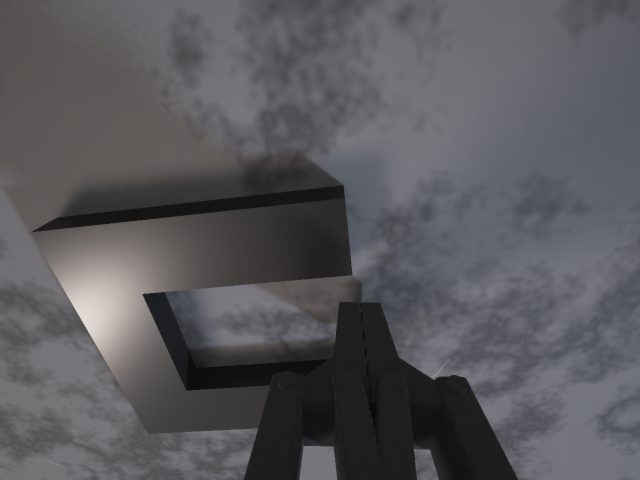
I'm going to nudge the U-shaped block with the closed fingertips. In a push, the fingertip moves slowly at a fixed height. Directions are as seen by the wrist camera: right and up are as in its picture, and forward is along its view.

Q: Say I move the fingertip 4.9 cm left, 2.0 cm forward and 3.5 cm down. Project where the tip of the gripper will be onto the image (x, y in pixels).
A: [231, 398]

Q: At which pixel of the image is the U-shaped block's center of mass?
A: [210, 332]

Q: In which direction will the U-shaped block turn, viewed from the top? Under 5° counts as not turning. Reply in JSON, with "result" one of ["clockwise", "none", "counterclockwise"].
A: {"result": "clockwise"}

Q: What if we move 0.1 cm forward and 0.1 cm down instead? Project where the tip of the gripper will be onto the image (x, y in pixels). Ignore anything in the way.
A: [358, 326]

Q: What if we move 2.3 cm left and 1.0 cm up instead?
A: [290, 293]
